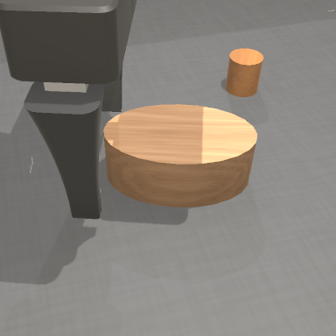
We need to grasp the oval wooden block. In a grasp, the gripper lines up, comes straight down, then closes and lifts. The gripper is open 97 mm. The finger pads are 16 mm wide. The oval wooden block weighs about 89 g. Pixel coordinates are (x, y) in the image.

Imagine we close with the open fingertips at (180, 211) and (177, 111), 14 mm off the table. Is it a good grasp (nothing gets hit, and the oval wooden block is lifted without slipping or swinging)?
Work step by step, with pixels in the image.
Way in: clear.
The fingers overlap it by 21 mm from their tips.
Width at the pads: 58 mm
Once gripped, the pads press on it head-on.
Weight: about 89 g
Center of mass: (178, 154), 0 mm horizontally from the middle of where it's gripped
The pads can hold that.
Answer: Yes
